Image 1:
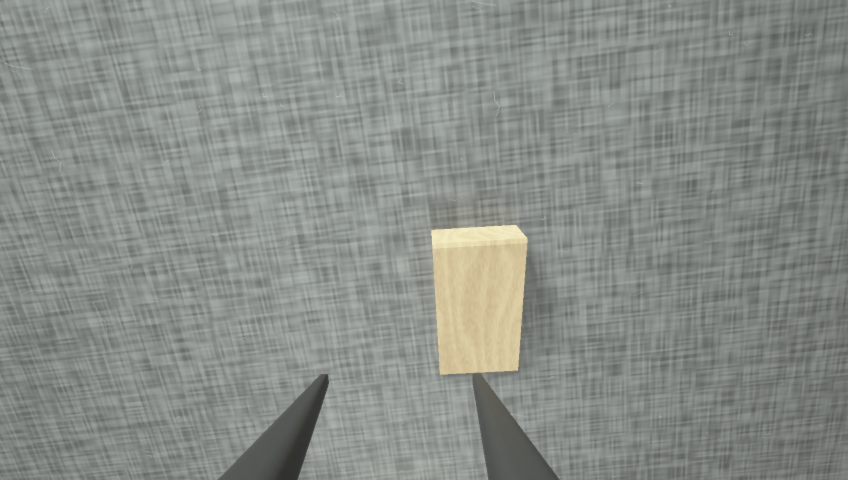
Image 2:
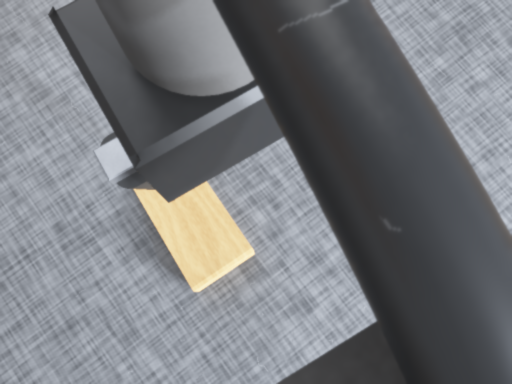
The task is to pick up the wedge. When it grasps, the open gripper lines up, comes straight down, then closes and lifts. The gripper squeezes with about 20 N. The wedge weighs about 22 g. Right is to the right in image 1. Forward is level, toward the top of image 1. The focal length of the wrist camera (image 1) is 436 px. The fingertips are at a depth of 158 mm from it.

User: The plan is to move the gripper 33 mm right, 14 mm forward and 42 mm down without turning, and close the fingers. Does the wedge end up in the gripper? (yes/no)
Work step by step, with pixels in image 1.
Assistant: Open fingertips: (420, 297) and (537, 296)
Their height above the table: 9 mm
Way in: clear.
The fingers overlap it by 7 mm from their tips.
Width at the pads: 37 mm
Once gripped, the pads press on it head-on.
Weight: about 22 g
Center of mass: (477, 289), 3 mm horizontally from the middle of where it's gripped
The pads can hold that.
Answer: yes
